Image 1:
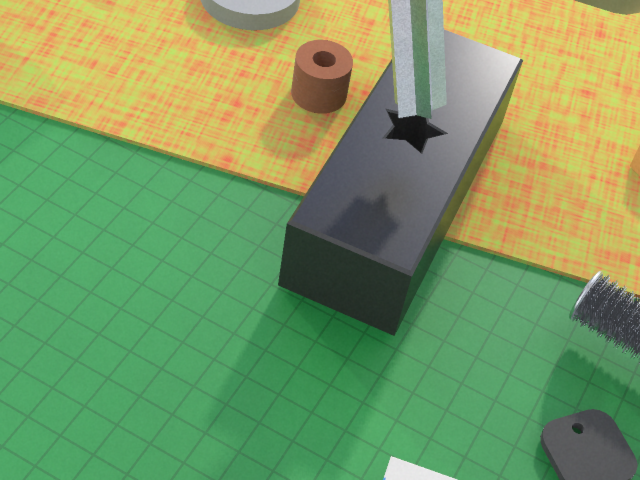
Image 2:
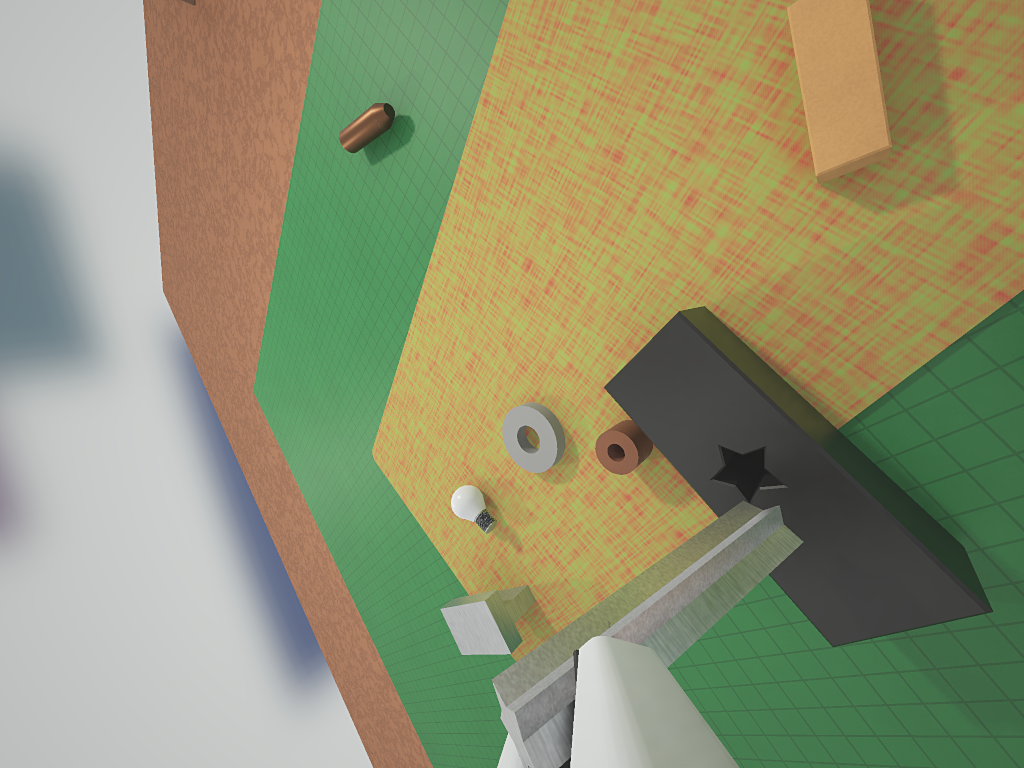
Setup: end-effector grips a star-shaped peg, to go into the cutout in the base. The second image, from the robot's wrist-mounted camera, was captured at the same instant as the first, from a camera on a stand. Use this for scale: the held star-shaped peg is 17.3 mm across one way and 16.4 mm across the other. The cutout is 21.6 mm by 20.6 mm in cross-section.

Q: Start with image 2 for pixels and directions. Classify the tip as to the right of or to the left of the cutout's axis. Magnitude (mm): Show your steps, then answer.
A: Tip at (768, 526), cutout at (744, 473)
Gap along the axis ≈ 20.6 mm
Pushed straight in, it lands at (777, 496)
Its miss has a component of 38.8 px right
Scale that way ≈ 3.55 px/mm
Offset = 38.8 / 3.55 = 10.9 mm
Answer: 10.9 mm right
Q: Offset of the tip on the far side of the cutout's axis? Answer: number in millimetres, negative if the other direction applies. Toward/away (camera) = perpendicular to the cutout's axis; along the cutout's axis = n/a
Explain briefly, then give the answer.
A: Image 2: tip at (768, 526), cutout at (744, 473)
Image 1: tip at (419, 107), cutout at (412, 127)
Let g be the gap along the axis, d the offset away from image 2's camera, and s the offset to the right in image 2
s ≈ 10.9 mm
In image 2 it looks 11.2 mm out along the axis: 0.43 g + 0.9 d - 0.07 s = 11.2
In image 1 it looks 6.9 mm out along the axis: 0.72 g - 0.24 d - 0.65 s = 6.9
Solving: g = 20.6 mm, d = 3.5 mm
Answer: 3.5
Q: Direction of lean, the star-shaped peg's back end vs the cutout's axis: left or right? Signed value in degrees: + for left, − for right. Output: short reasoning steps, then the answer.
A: Tip at (768, 526)
50 mm back along its center line: (652, 620)
If it were straight, that would be at (730, 651)
The difference has a component of 85.9 px left
At about 5.71 px/mm, that's 85.9 / 5.71 = 15.0 mm
Its back end leans asin(15.0 / 50) = 17° that way, so its tip points right
Answer: 17
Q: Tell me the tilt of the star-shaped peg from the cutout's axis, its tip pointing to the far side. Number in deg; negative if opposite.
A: -10
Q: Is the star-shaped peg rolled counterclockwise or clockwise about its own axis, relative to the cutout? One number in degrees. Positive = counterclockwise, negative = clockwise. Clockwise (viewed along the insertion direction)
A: 10
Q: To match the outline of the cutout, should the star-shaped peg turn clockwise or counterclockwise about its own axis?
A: Clockwise
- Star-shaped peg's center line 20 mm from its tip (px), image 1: (416, 51)
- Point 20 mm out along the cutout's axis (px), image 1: (423, 85)
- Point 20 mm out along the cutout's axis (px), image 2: (732, 498)
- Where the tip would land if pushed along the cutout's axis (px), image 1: (408, 150)
